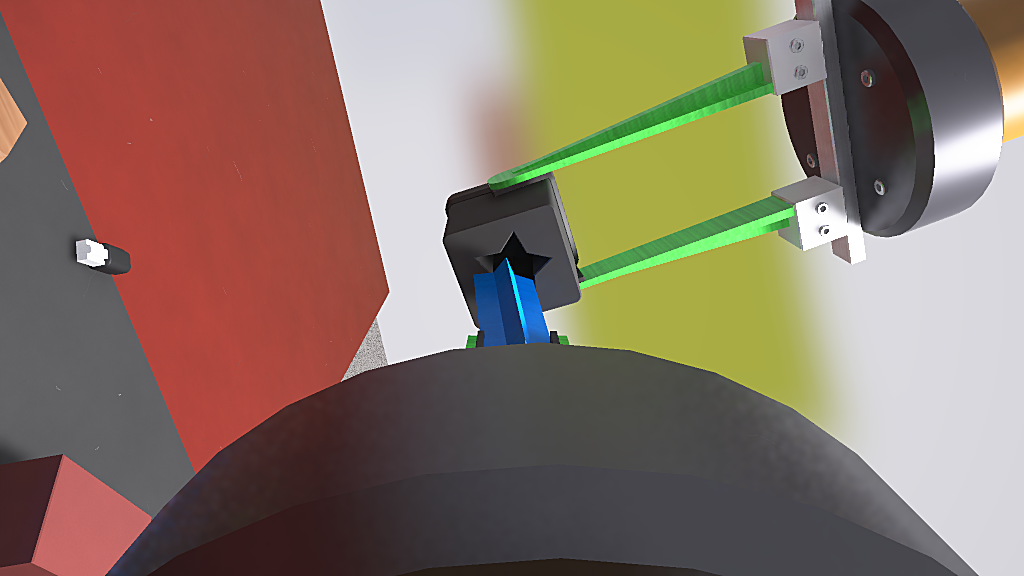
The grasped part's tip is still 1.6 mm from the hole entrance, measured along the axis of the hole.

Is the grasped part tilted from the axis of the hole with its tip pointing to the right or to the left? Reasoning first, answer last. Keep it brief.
Tip at (501, 285)
30 mm back along its center line: (510, 331)
If it were straight, that would be at (500, 334)
The difference has a component of 10.3 px to the right
At about 3.95 px/mm, that's 10.3 / 3.95 = 2.6 mm
Its back end leans asin(2.6 / 30) = 5° that way, so its tip points to the left
Final answer: left

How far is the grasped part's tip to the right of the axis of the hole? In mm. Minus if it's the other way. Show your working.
Tip at (501, 285), hole at (513, 269)
Gap along the axis ≈ 1.6 mm
Pushed straight in, it lands at (501, 283)
Its miss has a component of 11.3 px to the left
Scale that way ≈ 3.43 px/mm
Offset = 11.3 / 3.43 = 3.3 mm
Final answer: -3.3

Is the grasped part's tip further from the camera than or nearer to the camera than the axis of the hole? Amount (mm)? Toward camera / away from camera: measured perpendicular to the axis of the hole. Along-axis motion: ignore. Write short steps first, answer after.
Tip at (501, 285), hole at (513, 269)
Gap along the axis ≈ 1.6 mm
Pushed straight in, it lands at (501, 283)
Its miss has a component of 13.9 px further from the camera
Scale that way ≈ 3.15 px/mm
Offset = 13.9 / 3.15 = 4.4 mm
Final answer: further, 4.4 mm

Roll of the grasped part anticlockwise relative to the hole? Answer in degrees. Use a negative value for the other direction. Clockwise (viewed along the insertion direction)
-8

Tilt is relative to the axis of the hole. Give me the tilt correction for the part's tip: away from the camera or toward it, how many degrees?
Toward the camera, 2°

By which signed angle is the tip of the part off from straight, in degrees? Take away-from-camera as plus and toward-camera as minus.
+2°

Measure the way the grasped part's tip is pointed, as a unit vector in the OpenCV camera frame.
[-0.09, -0.39, 0.92]

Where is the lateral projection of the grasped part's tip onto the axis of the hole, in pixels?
(513, 271)
